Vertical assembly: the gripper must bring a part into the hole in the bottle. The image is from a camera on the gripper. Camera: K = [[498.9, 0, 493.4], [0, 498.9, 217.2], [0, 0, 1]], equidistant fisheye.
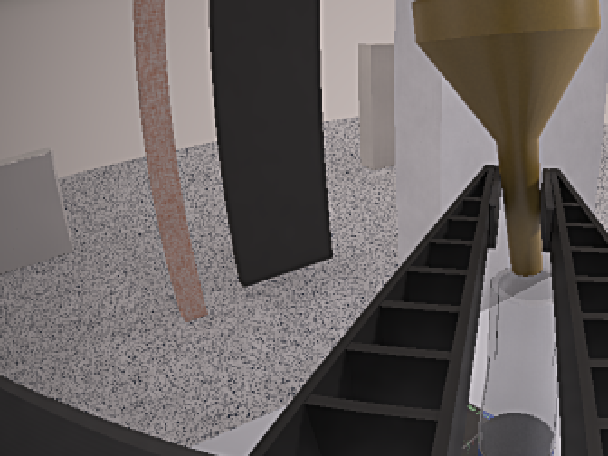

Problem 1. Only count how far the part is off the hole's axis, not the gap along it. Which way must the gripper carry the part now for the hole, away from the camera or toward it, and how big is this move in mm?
Toward the camera, 5 mm.
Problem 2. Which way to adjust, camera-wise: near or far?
Near.
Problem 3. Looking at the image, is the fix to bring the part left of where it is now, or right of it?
The fix is to bring it right.
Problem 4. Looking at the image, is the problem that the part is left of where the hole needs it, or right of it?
It's left of it.
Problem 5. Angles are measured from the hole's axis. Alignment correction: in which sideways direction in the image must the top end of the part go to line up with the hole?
Right
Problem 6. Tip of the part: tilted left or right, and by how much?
Right by 7°
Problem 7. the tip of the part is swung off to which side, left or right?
right
